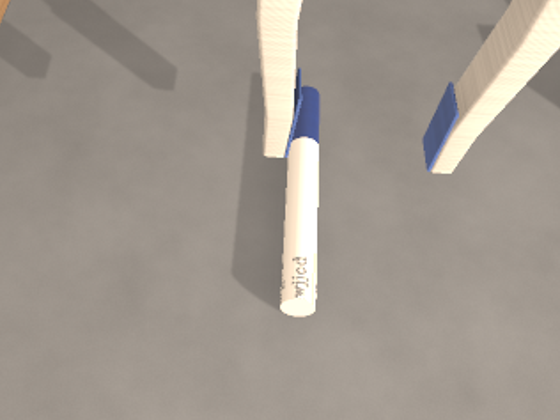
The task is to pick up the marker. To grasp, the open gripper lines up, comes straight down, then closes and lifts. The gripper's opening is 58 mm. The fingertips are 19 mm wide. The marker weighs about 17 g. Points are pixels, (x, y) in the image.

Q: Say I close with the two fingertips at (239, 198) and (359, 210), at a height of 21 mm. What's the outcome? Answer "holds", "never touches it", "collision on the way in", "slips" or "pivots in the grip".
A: never touches it
